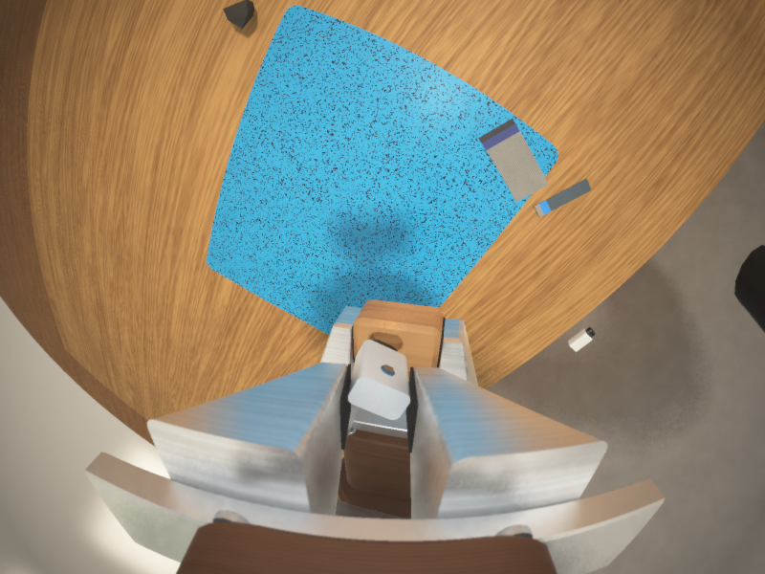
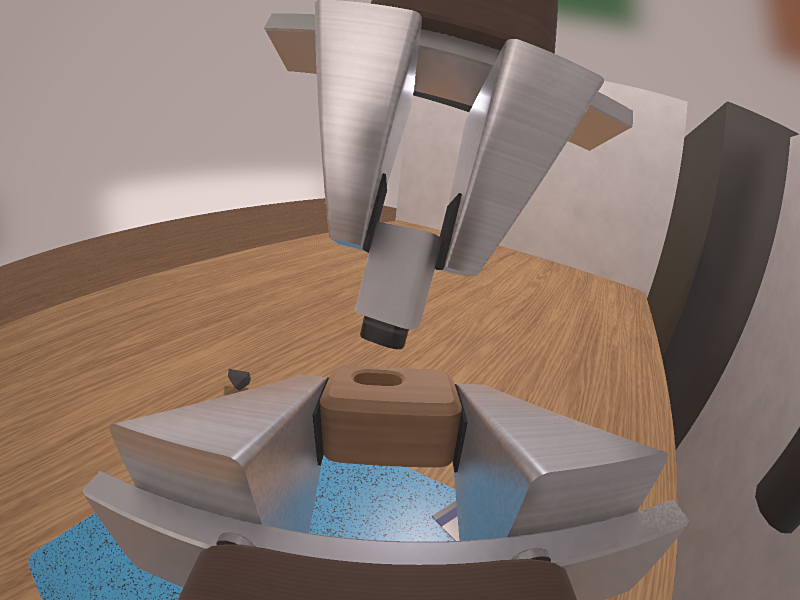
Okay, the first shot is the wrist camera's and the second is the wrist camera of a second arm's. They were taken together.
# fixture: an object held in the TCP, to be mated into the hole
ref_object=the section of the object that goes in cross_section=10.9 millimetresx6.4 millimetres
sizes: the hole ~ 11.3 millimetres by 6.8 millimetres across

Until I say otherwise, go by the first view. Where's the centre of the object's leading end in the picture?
(381, 351)

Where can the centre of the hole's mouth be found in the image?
(385, 343)

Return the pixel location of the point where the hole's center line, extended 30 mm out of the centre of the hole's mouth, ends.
(361, 404)

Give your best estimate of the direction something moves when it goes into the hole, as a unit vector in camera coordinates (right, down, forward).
[0.22, -0.39, 0.89]

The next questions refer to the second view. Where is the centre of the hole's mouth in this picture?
(378, 377)

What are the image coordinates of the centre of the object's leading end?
(381, 342)

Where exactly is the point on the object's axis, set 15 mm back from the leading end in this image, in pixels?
(397, 277)

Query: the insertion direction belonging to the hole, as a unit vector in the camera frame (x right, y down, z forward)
[-0.05, 0.97, 0.24]

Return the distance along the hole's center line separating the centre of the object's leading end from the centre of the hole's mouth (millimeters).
7.9

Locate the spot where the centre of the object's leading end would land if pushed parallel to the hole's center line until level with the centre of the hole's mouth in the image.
(380, 373)

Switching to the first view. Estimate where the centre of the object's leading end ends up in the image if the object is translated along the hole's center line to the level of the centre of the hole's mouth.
(386, 337)

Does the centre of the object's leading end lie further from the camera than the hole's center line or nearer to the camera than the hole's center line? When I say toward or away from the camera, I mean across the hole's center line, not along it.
nearer

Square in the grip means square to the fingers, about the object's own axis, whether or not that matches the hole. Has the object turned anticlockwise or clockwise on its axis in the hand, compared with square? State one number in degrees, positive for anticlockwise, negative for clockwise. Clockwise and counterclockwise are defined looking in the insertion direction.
-24

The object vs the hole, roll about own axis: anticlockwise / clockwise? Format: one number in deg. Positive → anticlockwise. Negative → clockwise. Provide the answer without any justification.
-24

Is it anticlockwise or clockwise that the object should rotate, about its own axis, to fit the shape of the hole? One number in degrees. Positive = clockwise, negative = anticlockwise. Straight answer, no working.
-24

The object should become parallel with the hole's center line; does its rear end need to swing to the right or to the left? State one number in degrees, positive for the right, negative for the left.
-8

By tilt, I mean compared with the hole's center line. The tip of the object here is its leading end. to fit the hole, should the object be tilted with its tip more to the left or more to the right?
right

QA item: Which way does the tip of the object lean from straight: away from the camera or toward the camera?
The tip leans 11° away from the camera.

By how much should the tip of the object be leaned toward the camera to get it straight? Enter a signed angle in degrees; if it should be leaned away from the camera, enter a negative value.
11°

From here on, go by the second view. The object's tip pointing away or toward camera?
toward

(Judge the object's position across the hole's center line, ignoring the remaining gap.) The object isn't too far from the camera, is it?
Yes, it is.
